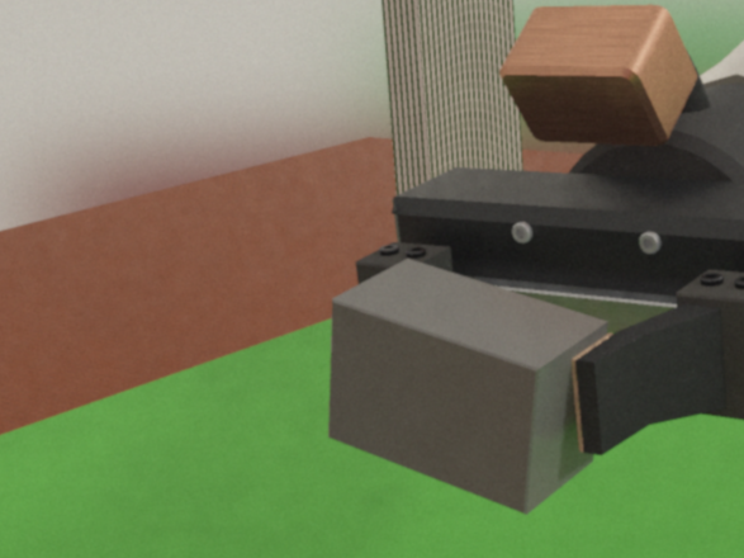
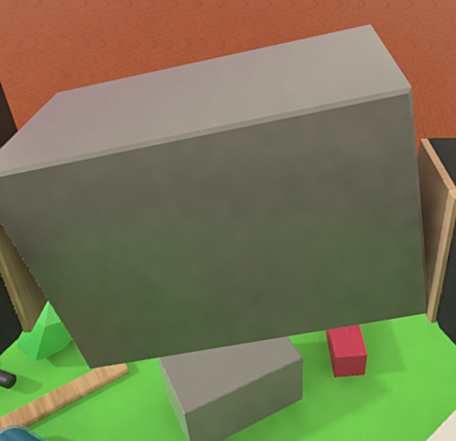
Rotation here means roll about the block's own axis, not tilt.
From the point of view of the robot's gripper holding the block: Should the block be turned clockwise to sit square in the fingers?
yes
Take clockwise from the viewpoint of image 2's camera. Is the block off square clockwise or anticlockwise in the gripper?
anticlockwise
